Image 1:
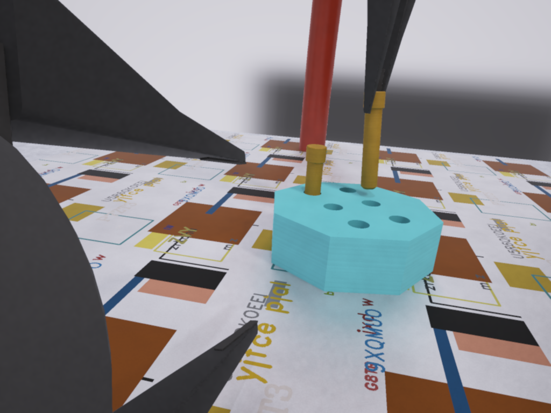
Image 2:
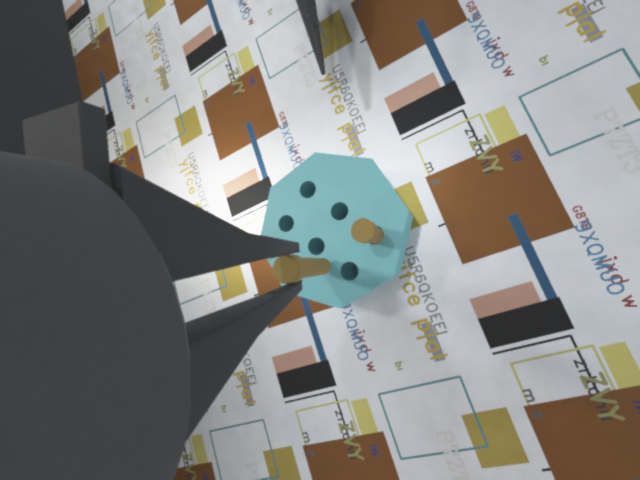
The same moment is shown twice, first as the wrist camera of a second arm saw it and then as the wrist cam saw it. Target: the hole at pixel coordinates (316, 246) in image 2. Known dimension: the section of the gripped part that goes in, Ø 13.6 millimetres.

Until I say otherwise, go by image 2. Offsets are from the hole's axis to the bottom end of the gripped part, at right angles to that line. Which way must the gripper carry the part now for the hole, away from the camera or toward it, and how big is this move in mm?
Away from the camera, 9.6 mm.
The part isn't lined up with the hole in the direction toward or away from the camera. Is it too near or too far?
Too near
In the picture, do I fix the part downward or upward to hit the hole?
Fix it upward in the picture.
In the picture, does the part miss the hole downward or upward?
It misses downward in the picture.
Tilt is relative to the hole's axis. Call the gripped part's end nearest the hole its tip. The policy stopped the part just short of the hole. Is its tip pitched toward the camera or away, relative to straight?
Its tip is pitched away from the camera.
